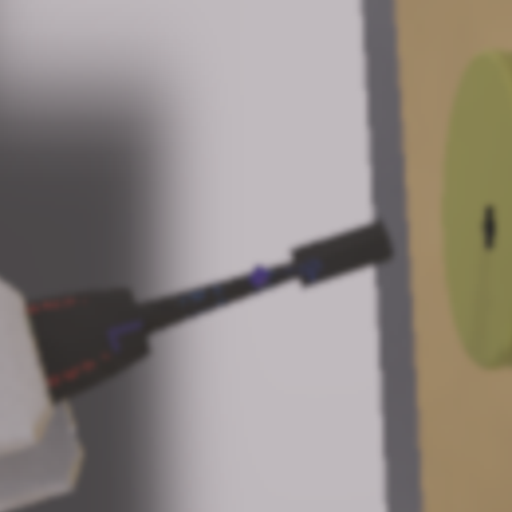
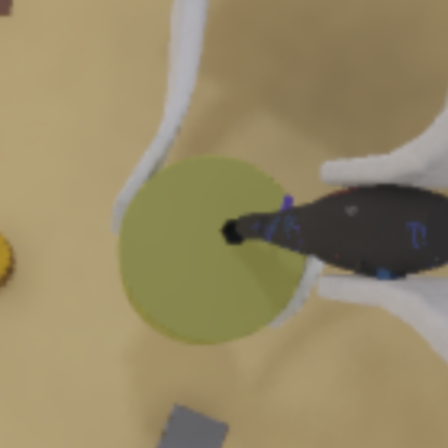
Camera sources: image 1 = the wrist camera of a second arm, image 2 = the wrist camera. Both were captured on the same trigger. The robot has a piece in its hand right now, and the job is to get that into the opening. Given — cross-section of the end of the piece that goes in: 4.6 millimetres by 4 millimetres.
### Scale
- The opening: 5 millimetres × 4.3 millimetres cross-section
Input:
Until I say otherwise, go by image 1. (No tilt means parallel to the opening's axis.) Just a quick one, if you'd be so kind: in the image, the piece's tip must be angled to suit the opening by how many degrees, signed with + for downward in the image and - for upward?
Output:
+18°
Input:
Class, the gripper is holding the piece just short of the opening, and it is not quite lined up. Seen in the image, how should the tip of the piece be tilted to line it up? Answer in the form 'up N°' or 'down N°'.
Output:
down 18°
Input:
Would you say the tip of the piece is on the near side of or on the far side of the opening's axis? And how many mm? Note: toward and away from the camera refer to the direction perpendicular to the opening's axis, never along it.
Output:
0.0 mm
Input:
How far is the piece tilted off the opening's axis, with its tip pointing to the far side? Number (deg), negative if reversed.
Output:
1
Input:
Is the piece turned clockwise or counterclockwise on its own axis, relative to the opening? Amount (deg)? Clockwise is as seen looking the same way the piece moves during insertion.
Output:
Hard to tell from this view: probably between 1 degree clockwise and 29 degrees counterclockwise. A closer look or another angle would help.
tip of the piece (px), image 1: (386, 239)
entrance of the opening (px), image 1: (489, 228)
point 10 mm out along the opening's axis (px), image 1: (394, 228)
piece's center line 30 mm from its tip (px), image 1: (101, 333)
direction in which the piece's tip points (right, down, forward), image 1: [0.94, -0.30, 0.15]
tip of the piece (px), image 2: (247, 226)
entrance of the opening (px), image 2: (234, 231)
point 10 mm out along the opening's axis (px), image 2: (240, 223)
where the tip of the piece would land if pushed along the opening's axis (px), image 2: (240, 234)
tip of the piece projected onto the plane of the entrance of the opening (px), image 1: (489, 239)
